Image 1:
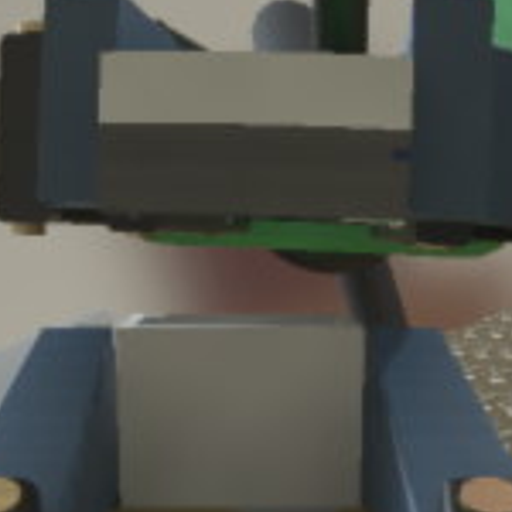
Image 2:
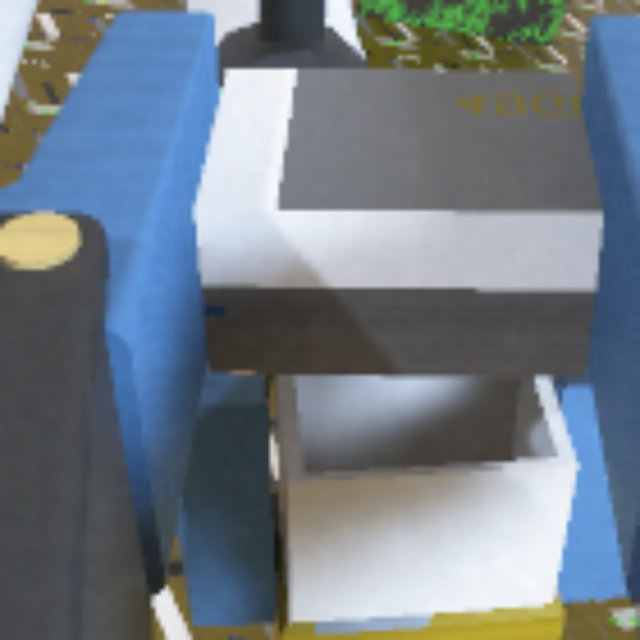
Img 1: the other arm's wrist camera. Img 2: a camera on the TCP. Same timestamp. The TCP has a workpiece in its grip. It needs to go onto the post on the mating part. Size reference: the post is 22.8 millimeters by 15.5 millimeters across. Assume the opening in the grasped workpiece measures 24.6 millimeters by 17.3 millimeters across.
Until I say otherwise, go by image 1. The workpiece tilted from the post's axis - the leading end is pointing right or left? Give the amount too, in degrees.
Left, 2°

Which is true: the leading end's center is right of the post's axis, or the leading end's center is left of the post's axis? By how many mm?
Right, 2.1 mm

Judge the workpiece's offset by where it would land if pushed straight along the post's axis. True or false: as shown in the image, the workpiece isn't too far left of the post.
True

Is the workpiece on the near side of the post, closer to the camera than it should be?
Yes

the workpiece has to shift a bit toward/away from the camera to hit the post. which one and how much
away, 2.2 mm

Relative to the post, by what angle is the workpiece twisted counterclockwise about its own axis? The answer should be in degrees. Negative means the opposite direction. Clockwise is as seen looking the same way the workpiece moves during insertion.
-8

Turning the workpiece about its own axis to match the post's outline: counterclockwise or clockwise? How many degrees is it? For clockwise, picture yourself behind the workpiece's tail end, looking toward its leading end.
Counterclockwise, 8°

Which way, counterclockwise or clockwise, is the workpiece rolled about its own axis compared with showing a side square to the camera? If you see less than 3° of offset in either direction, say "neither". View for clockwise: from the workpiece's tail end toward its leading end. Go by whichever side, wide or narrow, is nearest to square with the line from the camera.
Clockwise

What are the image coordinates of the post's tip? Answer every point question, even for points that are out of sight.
(240, 320)

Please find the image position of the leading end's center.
(261, 219)

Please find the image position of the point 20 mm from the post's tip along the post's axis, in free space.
(240, 119)

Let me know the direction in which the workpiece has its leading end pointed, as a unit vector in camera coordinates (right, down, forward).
[-0.04, 0.98, 0.21]

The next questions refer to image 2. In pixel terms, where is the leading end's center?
(398, 295)

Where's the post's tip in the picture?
(421, 408)

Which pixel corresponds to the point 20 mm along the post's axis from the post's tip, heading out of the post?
(435, 203)

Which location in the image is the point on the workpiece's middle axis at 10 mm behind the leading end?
(399, 188)

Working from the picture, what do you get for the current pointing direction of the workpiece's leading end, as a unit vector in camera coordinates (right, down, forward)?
[-0.01, 0.84, 0.54]

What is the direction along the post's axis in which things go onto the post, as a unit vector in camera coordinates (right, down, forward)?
[-0.05, 0.84, 0.54]

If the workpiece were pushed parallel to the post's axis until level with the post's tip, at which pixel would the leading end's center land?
(393, 391)

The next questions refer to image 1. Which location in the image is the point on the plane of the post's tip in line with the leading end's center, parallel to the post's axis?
(261, 322)
